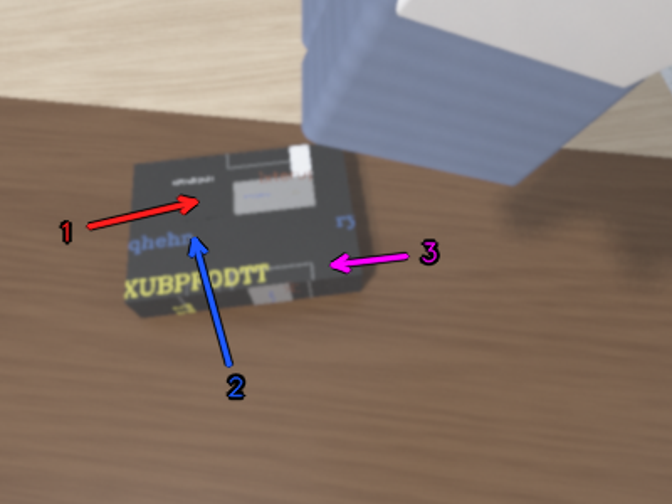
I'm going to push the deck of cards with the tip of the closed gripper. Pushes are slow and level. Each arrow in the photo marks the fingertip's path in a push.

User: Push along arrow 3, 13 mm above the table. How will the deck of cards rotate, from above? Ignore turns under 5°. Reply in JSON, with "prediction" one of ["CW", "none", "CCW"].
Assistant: {"prediction": "CW"}
